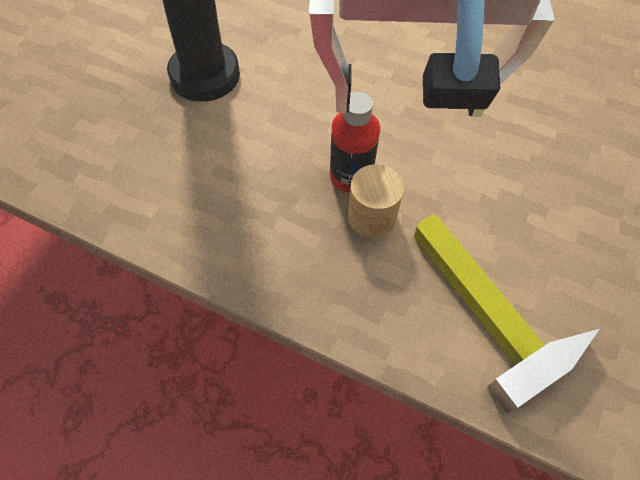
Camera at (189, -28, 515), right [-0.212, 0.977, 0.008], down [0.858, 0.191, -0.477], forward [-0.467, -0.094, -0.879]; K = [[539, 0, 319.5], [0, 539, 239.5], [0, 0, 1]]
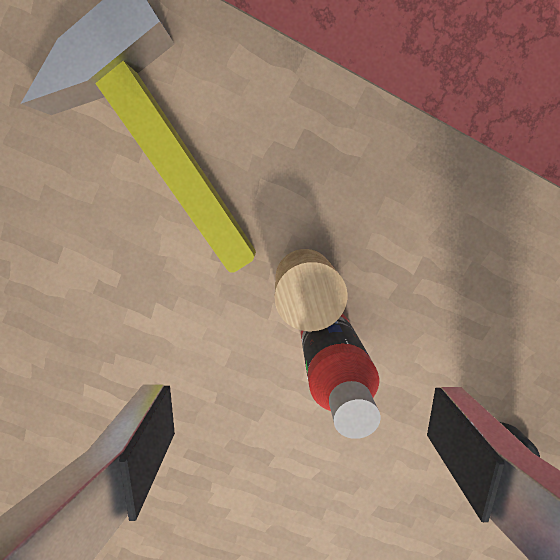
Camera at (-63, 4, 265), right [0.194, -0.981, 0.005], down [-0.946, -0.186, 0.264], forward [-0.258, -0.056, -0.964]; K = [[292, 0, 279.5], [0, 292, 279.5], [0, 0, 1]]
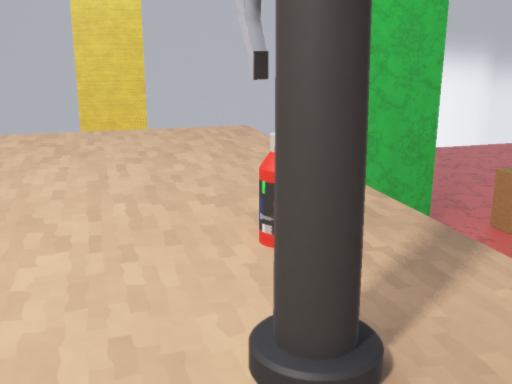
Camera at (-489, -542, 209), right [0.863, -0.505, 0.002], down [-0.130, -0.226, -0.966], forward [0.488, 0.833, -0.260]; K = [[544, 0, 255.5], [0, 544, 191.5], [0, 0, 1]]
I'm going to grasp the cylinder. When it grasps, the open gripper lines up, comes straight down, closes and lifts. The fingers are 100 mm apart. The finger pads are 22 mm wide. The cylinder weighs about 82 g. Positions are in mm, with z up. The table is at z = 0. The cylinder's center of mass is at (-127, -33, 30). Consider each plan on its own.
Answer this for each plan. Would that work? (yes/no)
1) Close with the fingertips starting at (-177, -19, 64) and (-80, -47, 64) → no
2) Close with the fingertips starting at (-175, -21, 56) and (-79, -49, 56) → yes
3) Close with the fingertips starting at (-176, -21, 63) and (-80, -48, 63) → no
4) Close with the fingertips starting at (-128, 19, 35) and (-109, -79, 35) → yes
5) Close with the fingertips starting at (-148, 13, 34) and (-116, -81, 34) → yes
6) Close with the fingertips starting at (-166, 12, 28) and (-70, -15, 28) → no
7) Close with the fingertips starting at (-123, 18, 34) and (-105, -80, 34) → yes
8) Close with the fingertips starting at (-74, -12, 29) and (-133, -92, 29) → no
